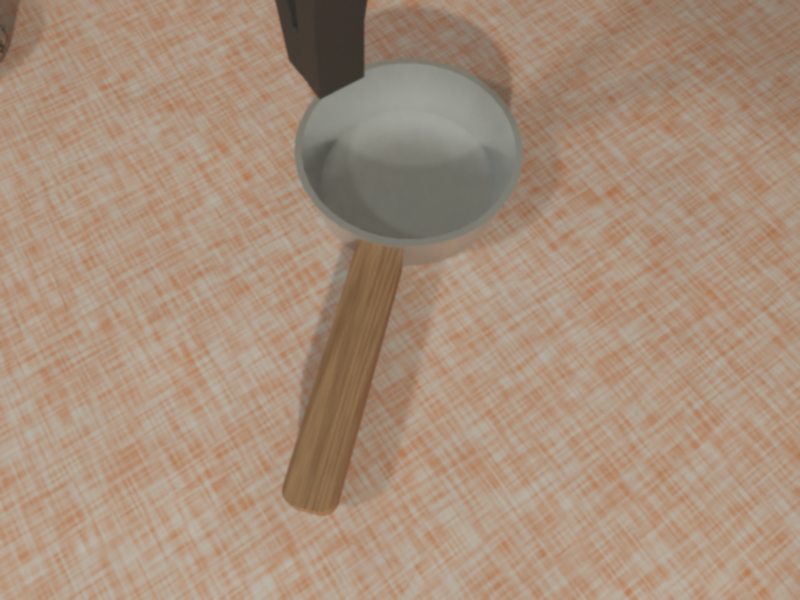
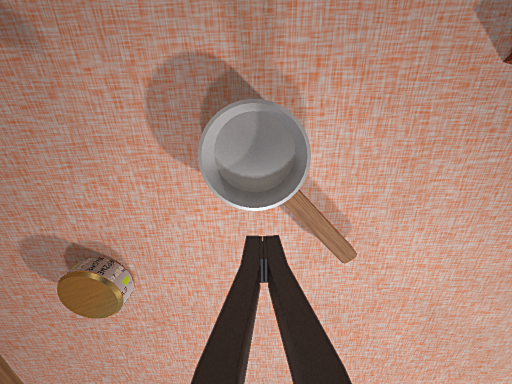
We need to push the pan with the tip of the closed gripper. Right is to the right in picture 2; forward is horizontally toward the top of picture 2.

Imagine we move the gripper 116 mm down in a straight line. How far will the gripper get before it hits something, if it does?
About 82 mm
